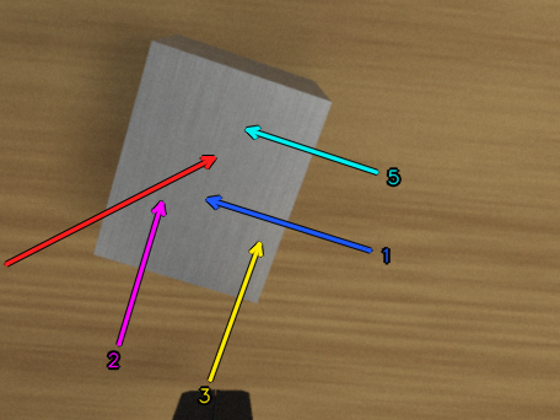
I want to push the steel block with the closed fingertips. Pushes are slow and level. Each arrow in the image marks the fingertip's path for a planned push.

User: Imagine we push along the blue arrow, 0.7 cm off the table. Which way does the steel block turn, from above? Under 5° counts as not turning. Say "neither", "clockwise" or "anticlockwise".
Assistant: clockwise
